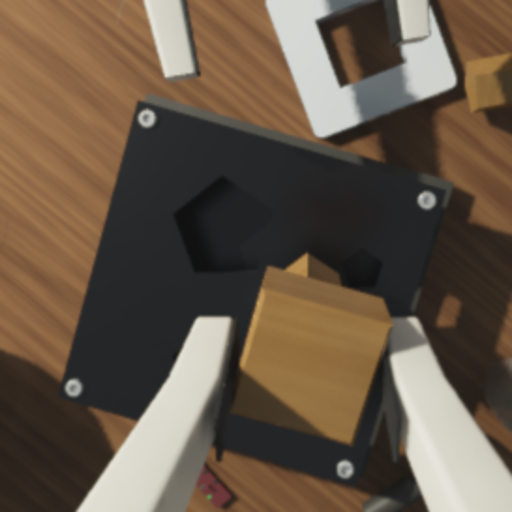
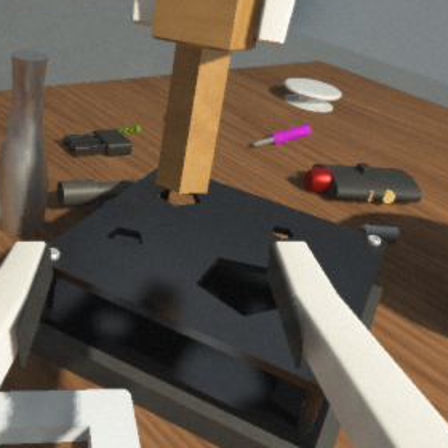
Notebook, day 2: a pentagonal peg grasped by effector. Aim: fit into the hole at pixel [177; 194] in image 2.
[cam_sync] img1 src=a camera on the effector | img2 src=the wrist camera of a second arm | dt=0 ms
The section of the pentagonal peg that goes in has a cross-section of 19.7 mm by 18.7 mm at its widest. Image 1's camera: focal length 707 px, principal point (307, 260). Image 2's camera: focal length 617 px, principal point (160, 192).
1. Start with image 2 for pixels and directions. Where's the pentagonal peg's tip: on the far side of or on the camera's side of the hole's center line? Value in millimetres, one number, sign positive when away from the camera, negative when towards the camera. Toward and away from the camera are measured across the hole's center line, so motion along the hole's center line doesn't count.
-45.1
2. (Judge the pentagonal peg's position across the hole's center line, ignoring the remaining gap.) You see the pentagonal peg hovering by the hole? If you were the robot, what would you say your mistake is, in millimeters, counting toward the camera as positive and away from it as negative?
+45.1 mm
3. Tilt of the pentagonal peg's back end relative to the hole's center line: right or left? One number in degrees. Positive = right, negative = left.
-2
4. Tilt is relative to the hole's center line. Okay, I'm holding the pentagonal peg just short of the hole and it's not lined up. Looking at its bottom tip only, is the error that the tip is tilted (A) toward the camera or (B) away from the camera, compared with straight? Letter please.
A
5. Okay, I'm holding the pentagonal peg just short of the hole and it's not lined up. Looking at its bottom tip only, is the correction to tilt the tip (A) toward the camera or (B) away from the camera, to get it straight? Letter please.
B
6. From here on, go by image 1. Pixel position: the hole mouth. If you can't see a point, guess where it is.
(322, 400)
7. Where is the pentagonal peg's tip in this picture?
(308, 284)
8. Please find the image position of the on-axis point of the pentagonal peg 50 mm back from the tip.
(308, 332)
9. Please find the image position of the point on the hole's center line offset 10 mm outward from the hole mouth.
(322, 408)
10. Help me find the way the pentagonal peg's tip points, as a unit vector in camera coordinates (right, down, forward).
[0.00, -0.21, 0.98]
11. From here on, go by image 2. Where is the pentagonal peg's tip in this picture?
(182, 185)
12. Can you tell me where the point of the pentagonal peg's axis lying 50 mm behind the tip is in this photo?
(202, 53)
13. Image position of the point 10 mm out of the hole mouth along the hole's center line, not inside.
(181, 175)
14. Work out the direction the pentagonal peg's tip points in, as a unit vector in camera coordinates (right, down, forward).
[-0.14, 0.94, 0.31]
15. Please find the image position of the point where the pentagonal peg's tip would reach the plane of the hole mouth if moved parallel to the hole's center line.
(170, 243)
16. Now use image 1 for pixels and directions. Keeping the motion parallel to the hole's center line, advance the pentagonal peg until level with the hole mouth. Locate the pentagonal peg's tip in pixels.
(311, 277)
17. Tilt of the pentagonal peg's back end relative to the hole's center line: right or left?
Right
